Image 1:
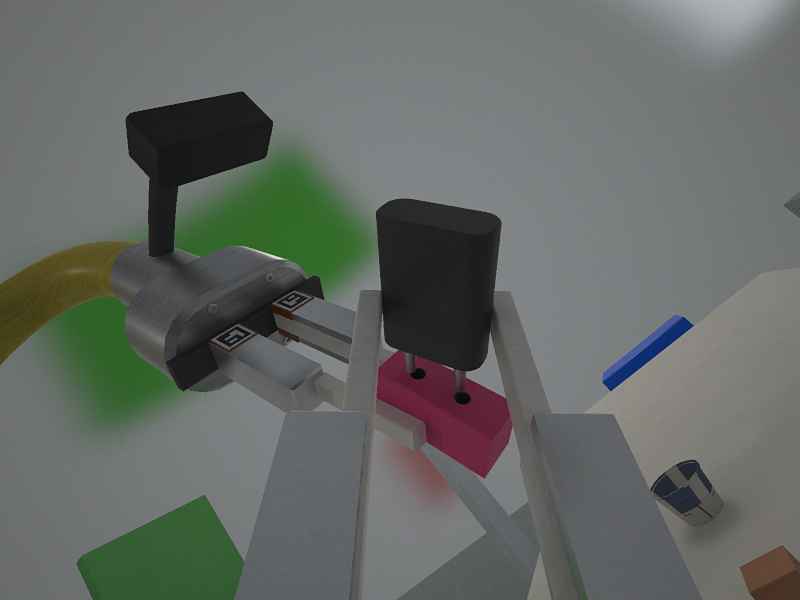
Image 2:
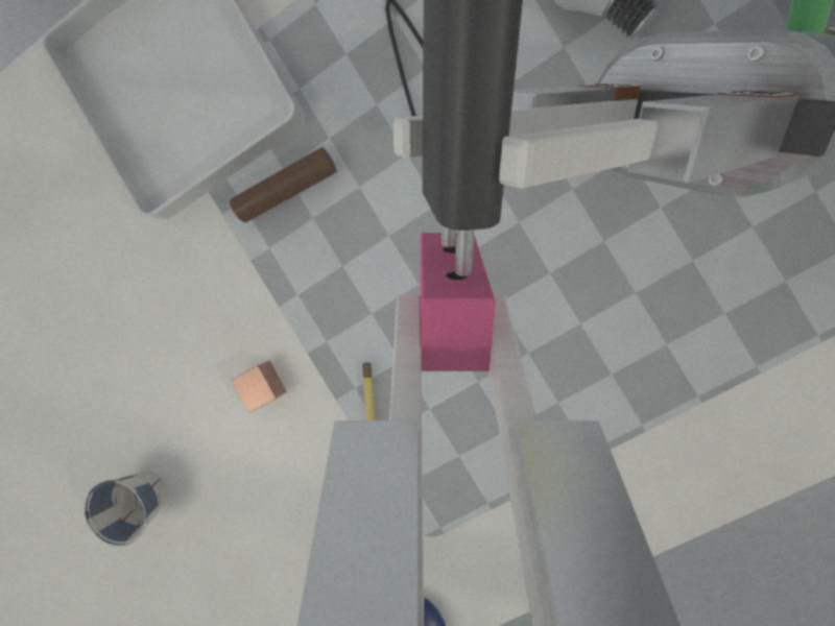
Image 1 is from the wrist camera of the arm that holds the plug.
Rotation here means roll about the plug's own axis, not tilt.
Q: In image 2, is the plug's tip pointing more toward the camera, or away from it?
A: Away

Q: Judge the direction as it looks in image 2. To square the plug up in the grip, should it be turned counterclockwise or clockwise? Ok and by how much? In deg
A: Counterclockwise, 28 degrees

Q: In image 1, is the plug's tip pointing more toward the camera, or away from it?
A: Away

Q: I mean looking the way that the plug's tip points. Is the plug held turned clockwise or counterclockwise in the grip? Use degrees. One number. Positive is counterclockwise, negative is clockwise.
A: -28

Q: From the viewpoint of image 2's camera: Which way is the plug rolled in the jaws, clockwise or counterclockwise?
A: Clockwise

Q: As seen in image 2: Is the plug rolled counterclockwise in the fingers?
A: No
